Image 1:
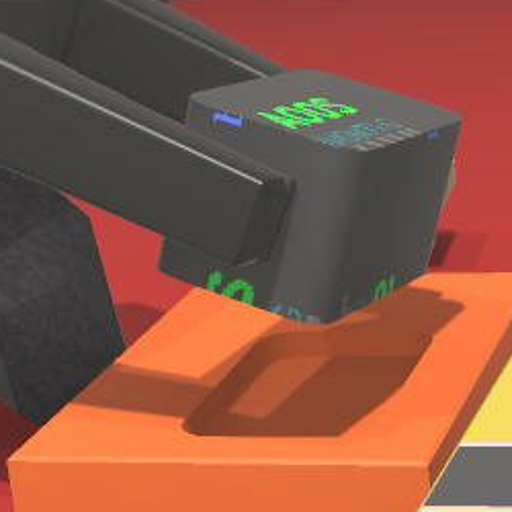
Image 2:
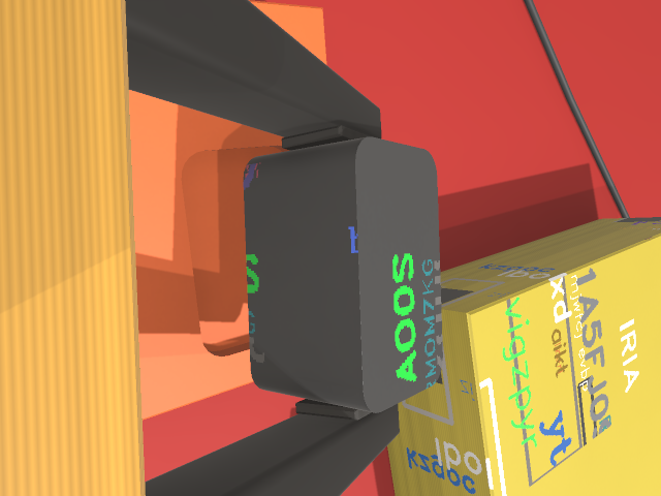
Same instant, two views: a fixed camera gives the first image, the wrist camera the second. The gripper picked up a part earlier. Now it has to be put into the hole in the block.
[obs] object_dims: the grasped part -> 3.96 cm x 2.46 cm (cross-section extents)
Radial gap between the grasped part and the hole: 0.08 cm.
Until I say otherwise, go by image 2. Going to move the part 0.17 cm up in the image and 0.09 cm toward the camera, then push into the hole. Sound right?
No. Swing the part's tail end 10° down in the image and 15° toward the camera, pivoting on its leading end. Twist it 9° counterclockwise, as seen from its tail end. Then make that move, and guide it straight in.
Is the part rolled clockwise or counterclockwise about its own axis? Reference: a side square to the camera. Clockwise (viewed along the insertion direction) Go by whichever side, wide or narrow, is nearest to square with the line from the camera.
Counterclockwise
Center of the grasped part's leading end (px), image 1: (297, 268)
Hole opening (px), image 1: (313, 380)
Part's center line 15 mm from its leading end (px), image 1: (321, 160)
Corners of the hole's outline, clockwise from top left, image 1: (266, 331), (440, 330), (368, 437), (170, 436)
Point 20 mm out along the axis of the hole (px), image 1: (297, 238)
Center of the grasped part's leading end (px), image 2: (296, 270)
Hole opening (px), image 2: (252, 250)
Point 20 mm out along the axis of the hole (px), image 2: (305, 262)
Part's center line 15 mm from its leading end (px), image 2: (365, 270)
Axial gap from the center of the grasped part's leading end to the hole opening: 1.64 cm
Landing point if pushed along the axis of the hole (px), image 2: (254, 258)
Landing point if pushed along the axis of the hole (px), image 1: (310, 384)
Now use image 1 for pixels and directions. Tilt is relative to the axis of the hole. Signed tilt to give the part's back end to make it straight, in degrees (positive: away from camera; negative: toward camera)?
+2°
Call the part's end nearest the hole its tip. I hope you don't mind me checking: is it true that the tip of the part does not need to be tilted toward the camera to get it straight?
No
